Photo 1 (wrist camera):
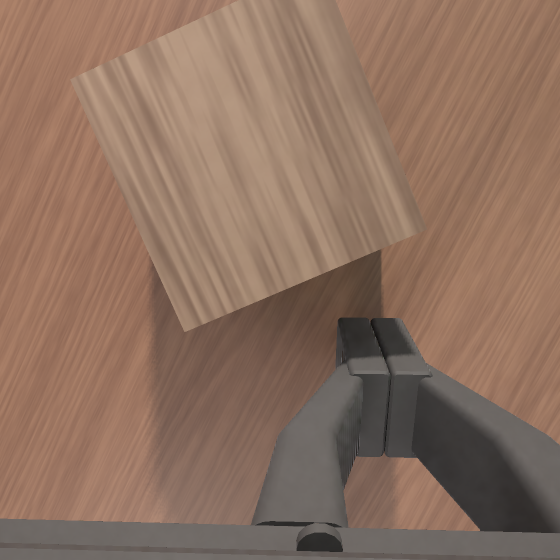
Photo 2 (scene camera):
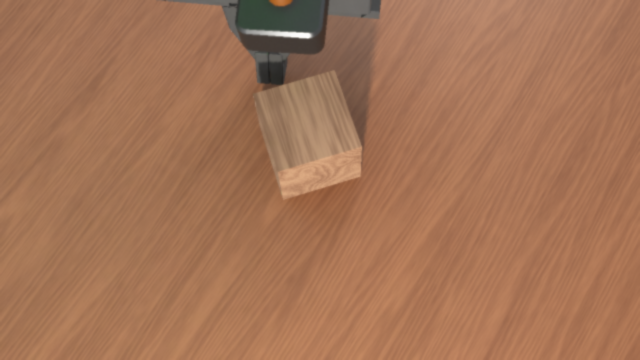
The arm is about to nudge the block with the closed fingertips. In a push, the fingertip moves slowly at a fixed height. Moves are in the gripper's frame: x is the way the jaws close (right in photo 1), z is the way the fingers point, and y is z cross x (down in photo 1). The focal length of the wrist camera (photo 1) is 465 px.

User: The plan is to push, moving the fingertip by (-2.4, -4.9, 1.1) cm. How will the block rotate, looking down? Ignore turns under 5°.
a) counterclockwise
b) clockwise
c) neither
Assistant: a
